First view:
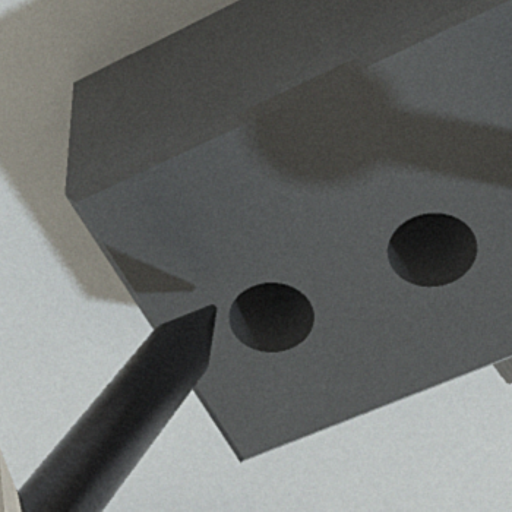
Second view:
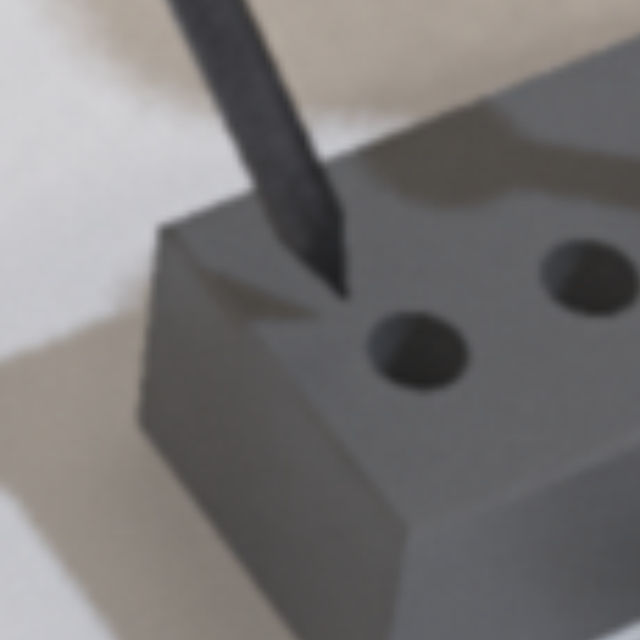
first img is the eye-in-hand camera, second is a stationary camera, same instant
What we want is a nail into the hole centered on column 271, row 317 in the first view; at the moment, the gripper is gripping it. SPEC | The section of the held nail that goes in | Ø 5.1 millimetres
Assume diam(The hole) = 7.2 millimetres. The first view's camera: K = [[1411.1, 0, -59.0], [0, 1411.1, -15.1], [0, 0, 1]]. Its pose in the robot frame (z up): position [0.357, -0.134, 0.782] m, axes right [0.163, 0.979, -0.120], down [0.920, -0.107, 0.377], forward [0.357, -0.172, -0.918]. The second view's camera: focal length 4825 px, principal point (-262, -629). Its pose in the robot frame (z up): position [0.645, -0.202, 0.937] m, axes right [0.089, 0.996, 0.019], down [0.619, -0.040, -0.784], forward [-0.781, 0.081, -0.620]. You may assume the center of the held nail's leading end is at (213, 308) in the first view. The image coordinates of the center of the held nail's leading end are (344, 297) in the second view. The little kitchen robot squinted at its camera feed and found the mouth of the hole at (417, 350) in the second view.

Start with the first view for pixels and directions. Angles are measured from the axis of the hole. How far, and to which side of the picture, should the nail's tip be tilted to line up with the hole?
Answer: 23° to the left
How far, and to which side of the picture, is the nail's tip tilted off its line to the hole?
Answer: 23° to the right
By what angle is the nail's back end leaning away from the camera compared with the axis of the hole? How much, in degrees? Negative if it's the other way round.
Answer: -9
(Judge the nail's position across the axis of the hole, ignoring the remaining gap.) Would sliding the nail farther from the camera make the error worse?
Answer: No
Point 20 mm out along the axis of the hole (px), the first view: (297, 481)
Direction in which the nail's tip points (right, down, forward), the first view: [0.51, -0.26, 0.82]
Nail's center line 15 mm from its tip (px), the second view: (273, 144)
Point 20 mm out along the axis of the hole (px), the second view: (449, 153)
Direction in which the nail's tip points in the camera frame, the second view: [0.38, 0.78, 0.49]
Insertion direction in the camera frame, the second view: [-0.02, 0.78, 0.62]
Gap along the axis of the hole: 2.5 mm
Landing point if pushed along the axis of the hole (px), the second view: (340, 320)
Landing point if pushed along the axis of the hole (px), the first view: (211, 291)
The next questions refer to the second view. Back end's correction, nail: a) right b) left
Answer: a
